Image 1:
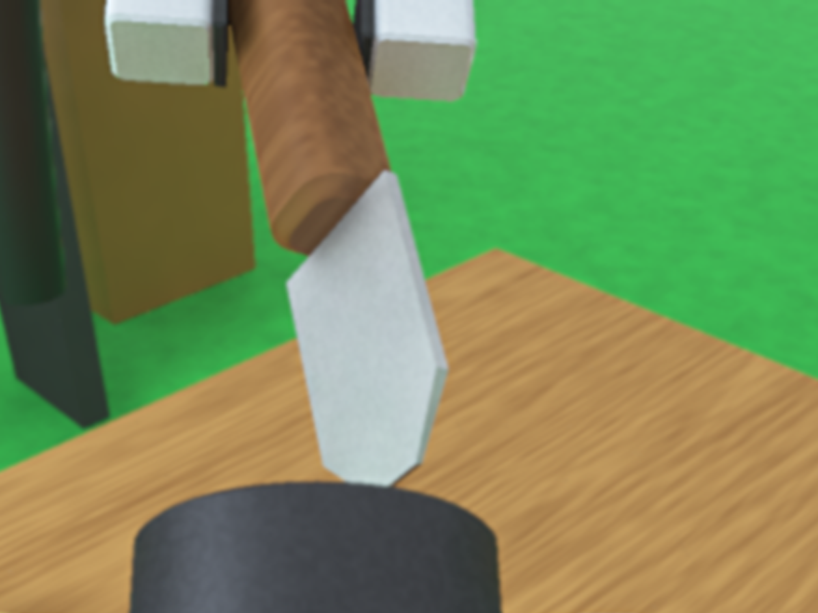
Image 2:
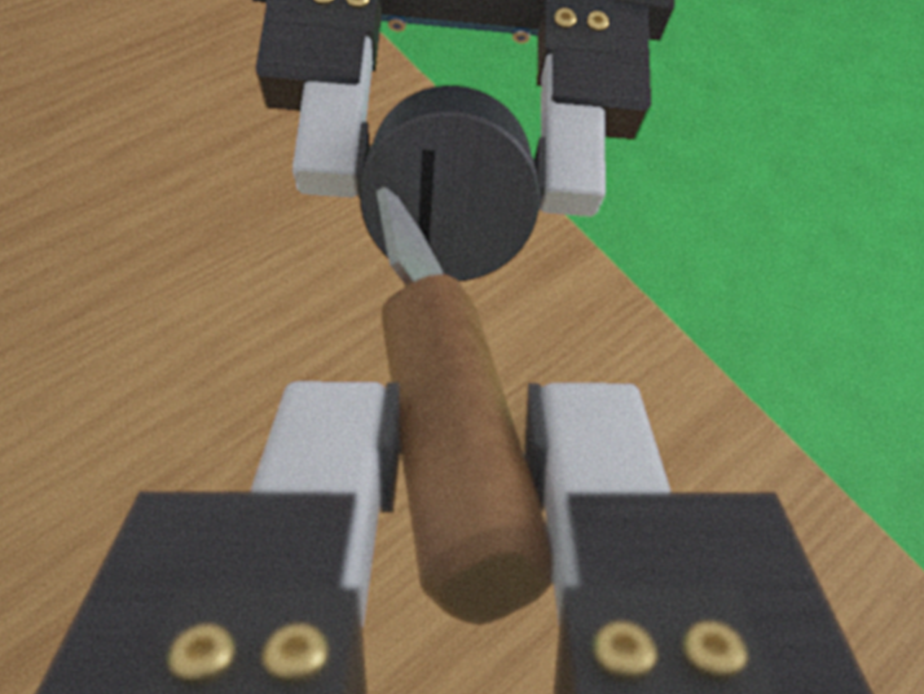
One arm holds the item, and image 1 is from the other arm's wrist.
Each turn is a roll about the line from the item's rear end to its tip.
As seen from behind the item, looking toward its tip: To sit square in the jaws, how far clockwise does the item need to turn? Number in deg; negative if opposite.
29
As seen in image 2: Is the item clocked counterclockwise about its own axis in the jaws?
Yes
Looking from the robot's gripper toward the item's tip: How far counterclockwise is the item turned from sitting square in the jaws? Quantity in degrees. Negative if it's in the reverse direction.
29
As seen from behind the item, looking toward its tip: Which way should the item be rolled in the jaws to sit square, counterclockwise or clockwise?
Clockwise
